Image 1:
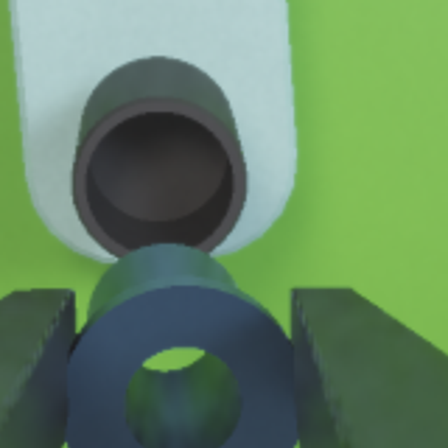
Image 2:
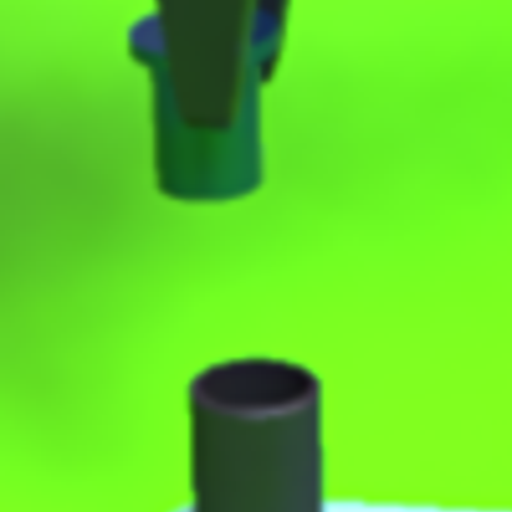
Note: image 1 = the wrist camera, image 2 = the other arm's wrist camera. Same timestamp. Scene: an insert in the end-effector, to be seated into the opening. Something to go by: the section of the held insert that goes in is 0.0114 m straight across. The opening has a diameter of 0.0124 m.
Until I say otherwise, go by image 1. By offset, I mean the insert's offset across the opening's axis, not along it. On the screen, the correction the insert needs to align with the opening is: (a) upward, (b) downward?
(a) upward

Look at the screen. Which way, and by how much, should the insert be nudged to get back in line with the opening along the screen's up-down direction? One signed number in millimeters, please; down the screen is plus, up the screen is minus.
-4 mm

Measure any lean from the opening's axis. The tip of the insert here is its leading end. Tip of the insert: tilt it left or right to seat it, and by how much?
Right by 3°

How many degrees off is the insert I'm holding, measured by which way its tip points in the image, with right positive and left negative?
-3°

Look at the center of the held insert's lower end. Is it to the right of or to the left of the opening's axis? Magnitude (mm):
0 mm

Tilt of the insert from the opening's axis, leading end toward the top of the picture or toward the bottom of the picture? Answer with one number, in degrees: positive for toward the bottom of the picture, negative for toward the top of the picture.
0
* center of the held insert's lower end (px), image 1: [166, 321]
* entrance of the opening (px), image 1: [159, 184]
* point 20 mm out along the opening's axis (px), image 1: [162, 247]
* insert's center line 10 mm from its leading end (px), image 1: [175, 367]
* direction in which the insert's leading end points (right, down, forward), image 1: [-0.09, -0.16, 0.98]
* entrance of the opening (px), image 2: [255, 383]
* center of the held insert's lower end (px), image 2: [209, 181]
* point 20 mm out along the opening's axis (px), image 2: [251, 212]
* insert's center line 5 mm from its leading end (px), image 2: [207, 136]
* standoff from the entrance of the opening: 23 mm
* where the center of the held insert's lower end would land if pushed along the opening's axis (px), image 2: [214, 380]
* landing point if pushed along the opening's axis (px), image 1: [162, 236]

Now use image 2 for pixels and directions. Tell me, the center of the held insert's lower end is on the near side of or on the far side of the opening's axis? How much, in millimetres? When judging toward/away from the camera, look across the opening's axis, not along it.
1 mm to the far side

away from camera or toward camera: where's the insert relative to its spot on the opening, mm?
away from camera, 1 mm
